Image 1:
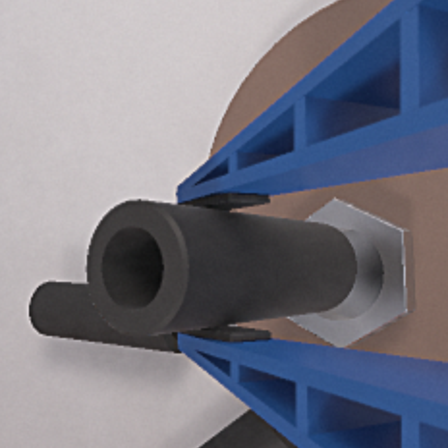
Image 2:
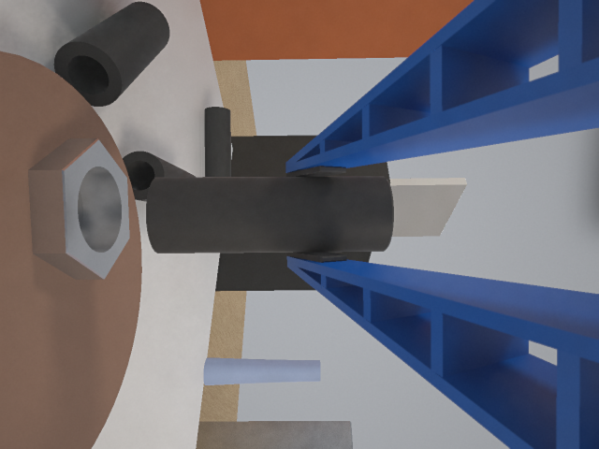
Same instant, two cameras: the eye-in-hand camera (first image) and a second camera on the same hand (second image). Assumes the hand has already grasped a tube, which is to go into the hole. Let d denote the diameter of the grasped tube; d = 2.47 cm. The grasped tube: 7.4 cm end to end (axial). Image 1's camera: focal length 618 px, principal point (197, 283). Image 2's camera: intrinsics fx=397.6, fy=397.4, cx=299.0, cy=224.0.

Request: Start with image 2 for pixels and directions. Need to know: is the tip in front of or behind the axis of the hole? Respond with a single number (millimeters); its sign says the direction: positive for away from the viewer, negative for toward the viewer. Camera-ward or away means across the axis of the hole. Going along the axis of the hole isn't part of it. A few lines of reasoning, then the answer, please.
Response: Image 2: tip at (159, 215), hole at (102, 209)
Image 1: tip at (314, 267), hole at (337, 274)
Let g be the gap along the axis, d the offset away from image 2's camera, and s the offset downward in image 2
s ≈ 2.1 mm
In image 2 it looks 16.6 mm out along the axis: 0.89 g + 0.46 d = 16.6
In image 1 it looks 6.1 mm out along the axis: 0.36 g + 0.93 d - 0.02 s = 6.1
Solving: g = 19.0 mm, d = -0.8 mm
Answer: -0.8
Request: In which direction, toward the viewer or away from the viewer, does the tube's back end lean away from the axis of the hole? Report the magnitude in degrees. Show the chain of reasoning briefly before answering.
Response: If it were straight, the tube would be seen about 70° from end-on
It's seen about 72° from end-on
Its back end leans 72 - 70 = 2° away from the viewer, so its tip points toward the viewer
Answer: 2° away
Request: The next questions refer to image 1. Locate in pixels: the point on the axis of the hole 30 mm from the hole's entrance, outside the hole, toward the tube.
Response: (294, 276)
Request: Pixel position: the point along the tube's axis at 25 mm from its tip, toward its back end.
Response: (268, 267)
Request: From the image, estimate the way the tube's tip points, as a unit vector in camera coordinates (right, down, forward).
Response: [0.60, -0.02, 0.80]
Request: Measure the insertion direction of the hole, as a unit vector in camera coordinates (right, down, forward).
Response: [0.56, -0.03, 0.83]
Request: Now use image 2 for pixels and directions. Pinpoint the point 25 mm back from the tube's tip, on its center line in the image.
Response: (236, 214)
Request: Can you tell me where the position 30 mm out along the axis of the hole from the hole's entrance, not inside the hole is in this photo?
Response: (193, 208)
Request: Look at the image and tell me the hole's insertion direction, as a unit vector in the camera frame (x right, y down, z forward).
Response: [-1.00, 0.01, 0.01]
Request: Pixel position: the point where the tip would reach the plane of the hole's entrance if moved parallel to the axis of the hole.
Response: (100, 216)
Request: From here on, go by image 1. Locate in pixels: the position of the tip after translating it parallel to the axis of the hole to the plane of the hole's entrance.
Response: (339, 267)
